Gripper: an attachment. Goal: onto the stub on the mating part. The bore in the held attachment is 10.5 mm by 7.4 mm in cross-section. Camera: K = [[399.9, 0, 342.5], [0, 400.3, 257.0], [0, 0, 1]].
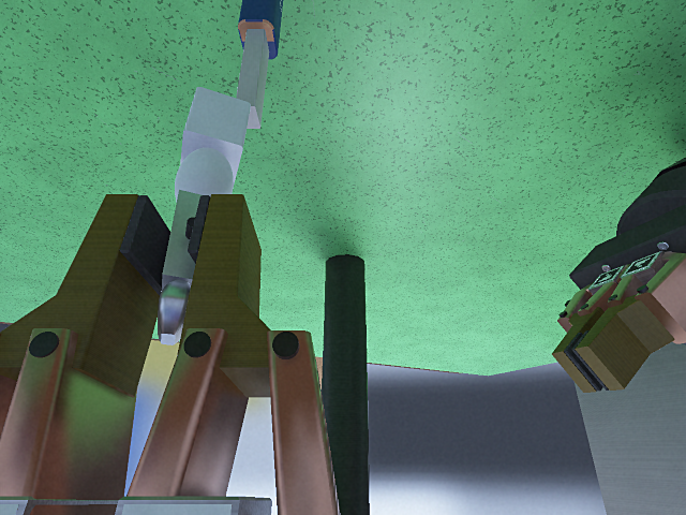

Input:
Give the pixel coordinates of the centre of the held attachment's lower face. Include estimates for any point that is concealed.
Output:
(220, 118)
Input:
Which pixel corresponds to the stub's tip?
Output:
(247, 117)
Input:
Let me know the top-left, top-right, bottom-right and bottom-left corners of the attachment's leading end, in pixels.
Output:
(196, 84), (251, 102), (240, 146), (191, 132)
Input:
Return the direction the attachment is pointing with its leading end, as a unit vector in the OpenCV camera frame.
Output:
[0.00, -0.85, 0.52]
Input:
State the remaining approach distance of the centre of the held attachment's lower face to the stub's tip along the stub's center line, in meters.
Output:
0.006 m
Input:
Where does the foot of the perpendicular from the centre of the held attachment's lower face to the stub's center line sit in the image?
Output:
(246, 130)
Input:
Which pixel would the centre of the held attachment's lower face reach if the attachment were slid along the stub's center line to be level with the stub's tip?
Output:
(222, 105)
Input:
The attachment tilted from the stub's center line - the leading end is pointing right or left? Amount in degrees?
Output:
right, 2°
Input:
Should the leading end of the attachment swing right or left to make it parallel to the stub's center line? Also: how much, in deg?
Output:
left, 2°
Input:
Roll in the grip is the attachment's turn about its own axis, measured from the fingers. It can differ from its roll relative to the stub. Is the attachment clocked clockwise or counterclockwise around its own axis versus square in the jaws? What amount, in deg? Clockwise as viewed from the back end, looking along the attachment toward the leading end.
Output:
clockwise, 22°
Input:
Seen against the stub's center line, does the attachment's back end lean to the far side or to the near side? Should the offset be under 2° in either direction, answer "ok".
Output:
near side
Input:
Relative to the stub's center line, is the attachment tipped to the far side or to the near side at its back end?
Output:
near side
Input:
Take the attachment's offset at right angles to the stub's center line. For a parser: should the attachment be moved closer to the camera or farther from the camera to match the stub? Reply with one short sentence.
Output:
It should be moved farther from the camera.
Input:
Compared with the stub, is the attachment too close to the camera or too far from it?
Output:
Too close
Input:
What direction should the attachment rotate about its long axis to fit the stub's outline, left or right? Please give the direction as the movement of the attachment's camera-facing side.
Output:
left
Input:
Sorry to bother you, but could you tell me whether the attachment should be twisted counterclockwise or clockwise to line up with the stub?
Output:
Counterclockwise
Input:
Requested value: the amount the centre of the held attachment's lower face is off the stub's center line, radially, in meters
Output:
0.009 m
